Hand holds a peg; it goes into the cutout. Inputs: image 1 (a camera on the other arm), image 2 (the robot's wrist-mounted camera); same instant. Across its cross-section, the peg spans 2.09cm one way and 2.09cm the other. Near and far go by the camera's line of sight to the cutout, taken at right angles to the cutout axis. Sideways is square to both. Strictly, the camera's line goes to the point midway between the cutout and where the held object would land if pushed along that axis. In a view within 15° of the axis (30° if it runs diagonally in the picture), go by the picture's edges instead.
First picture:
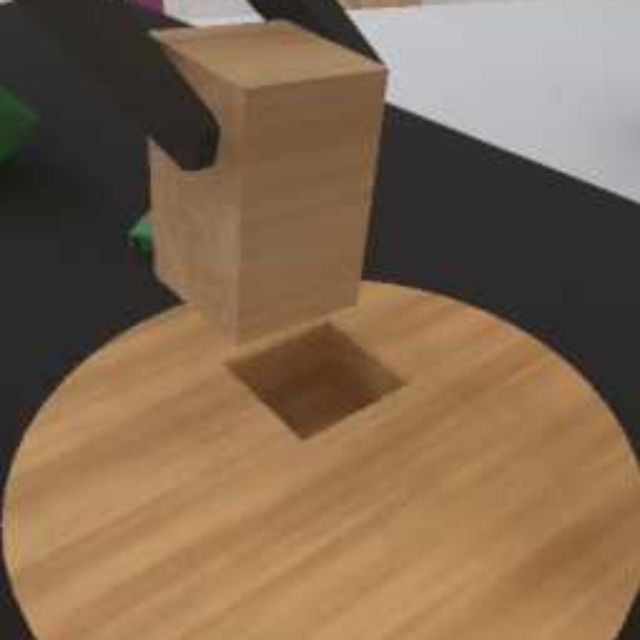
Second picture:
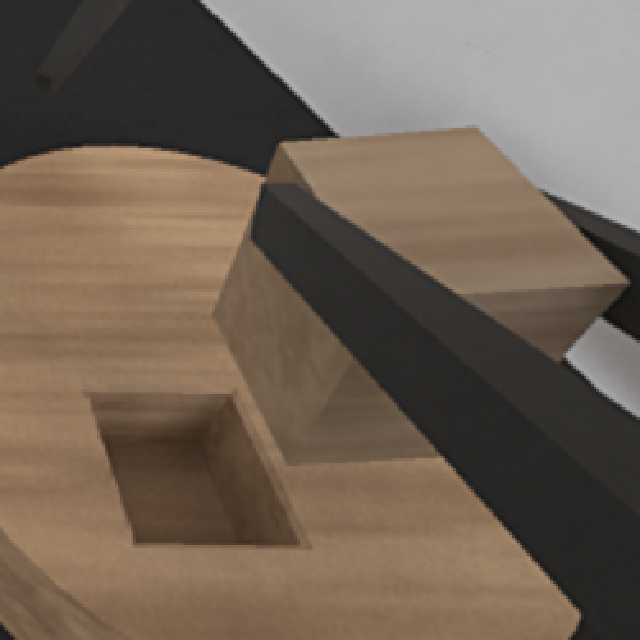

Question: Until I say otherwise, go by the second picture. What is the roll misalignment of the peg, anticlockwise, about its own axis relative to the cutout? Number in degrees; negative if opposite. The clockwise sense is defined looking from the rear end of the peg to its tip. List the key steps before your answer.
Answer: Across its tip, its midline runs from (291, 308) to (380, 460)
Matched to the cutout, that would run from (292, 308) to (378, 460)
So it's rolled about 1° anticlockwise
=> 1

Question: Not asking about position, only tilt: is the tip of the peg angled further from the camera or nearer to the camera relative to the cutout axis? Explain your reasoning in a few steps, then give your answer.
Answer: If it were straight, the peg would be seen about 44° from end-on
It's seen about 39° from end-on
Its rear end leans 44 - 39 = 5° nearer to the camera, so its tip points further from the camera
=> further

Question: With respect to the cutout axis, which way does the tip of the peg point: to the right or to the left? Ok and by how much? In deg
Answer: 4° right

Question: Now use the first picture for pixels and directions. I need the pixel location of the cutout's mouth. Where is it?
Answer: (317, 372)

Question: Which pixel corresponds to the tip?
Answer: (256, 290)

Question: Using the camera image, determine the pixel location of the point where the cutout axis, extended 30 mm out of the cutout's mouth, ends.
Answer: (316, 216)

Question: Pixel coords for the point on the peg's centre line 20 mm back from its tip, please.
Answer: (262, 156)

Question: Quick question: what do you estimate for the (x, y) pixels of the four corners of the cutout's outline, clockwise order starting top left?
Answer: (227, 364), (328, 317), (408, 381), (303, 437)

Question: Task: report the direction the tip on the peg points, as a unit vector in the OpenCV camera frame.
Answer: [-0.12, 0.76, 0.64]

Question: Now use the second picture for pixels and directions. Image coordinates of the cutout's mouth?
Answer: (188, 460)

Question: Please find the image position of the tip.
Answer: (332, 379)

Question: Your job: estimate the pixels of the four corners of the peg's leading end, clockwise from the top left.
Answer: (211, 314), (371, 303), (474, 455), (287, 465)

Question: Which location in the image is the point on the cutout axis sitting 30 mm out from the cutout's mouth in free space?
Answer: (270, 339)

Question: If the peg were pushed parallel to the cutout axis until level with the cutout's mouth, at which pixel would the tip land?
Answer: (265, 462)

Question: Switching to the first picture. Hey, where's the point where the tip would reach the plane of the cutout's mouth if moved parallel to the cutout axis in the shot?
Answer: (263, 399)
